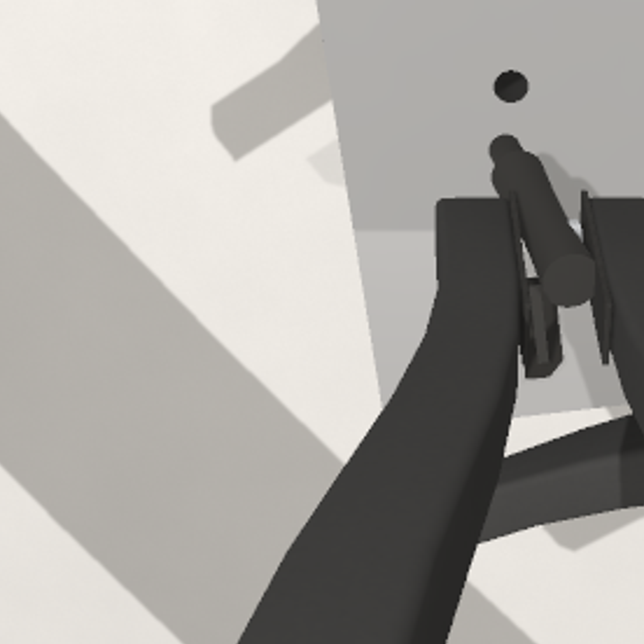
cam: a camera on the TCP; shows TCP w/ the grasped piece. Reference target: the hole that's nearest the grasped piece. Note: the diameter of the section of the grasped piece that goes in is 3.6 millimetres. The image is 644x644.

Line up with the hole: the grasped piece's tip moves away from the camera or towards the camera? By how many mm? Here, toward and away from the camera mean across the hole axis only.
1.1 mm towards
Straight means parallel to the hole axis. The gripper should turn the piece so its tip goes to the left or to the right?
So the tip goes to the right.
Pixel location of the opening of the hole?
[511, 86]
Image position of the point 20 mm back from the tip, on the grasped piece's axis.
[545, 230]
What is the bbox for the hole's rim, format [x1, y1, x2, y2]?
[493, 70, 528, 102]
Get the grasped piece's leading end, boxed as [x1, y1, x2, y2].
[488, 133, 520, 163]
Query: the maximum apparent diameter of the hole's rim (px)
35
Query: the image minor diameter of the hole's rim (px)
32
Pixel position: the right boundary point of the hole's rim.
[528, 84]
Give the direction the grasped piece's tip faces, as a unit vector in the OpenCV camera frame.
[-0.15, -0.42, 0.89]
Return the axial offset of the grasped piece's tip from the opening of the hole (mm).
14.3
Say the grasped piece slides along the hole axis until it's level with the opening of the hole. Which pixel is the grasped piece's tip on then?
[497, 97]
